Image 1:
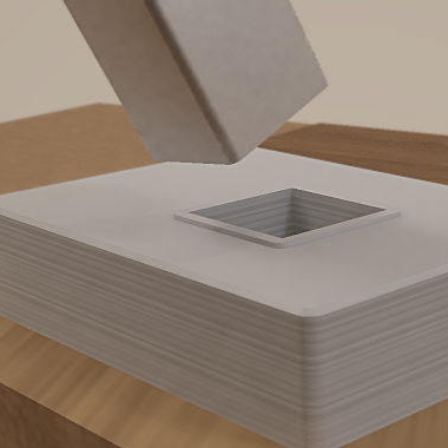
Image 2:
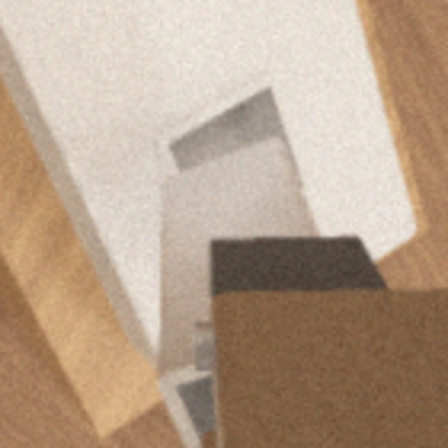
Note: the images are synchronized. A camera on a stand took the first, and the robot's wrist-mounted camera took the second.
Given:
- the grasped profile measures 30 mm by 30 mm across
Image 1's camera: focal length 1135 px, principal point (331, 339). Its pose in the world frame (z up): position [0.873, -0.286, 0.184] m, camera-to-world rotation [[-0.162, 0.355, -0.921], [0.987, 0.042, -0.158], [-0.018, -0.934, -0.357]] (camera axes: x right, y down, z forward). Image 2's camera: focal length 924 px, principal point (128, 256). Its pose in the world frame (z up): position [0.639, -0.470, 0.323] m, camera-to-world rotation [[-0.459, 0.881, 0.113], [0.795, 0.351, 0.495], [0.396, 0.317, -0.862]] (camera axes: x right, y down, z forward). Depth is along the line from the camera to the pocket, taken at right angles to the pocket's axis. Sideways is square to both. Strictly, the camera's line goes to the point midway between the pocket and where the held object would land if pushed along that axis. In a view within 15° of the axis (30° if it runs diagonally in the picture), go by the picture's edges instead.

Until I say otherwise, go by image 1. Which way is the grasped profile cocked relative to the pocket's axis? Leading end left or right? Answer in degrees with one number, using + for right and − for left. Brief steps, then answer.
Leading end at (239, 122)
20 mm back along its center line: (195, 36)
If it were straight, that would be at (234, 23)
The difference has a component of 39.4 px left
At about 5.0 px/mm, that's 39.4 / 5.0 = 7.9 mm
Its back end leans asin(7.9 / 20) = 23° that way, so its leading end points right
Final answer: 23

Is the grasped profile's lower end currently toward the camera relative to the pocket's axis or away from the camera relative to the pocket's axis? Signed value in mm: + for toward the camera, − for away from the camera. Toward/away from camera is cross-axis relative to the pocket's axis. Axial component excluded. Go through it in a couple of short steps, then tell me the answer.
Image 1: leading end at (239, 122), pocket at (287, 211)
Image 2: leading end at (241, 214), pocket at (239, 167)
Let g be the gap along the axis, d the offset away from image 1's camera, and s the offset to the right in image 1
s ≈ -9.6 mm
In image 1 it looks 18.6 mm out along the axis: 0.97 g + 0.25 d = 18.6
In image 2 it looks 9.9 mm across the axis (down is positive): -0.98 d - 0.18 s = 9.9
Solving: g = 21.3 mm, d = -8.3 mm
Final answer: 8.3

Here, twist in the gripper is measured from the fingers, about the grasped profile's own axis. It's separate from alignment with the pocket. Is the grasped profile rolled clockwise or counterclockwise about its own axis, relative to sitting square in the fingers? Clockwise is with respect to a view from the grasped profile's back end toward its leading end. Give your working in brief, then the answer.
Across its leading end, its midline runs from (190, 162) to (285, 83)
Square in the fingers, that would run from (178, 159) to (298, 85)
So it's rolled about 21° counterclockwise
Final answer: counterclockwise

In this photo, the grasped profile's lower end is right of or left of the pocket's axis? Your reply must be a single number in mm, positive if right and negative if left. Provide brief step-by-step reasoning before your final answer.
Leading end at (239, 122), pocket at (287, 211)
Gap along the axis ≈ 21.4 mm
Pushed straight in, it lands at (244, 222)
Its miss has a component of 43.8 px left
Scale that way ≈ 4.58 px/mm
Offset = 43.8 / 4.58 = 9.6 mm
Final answer: -9.6

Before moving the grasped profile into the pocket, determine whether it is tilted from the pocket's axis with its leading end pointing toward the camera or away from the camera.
away

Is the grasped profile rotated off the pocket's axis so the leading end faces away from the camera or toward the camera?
away
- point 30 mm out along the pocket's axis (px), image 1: (282, 73)
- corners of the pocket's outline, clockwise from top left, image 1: (187, 212), (291, 187), (387, 209), (282, 238)
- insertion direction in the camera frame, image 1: [0.02, 0.93, 0.36]
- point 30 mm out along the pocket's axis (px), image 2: (304, 197)
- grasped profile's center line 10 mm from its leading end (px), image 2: (244, 230)
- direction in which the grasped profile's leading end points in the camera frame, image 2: [0.04, -0.40, 0.91]
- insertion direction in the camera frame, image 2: [-0.40, -0.32, 0.86]
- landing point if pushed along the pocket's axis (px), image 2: (199, 191)
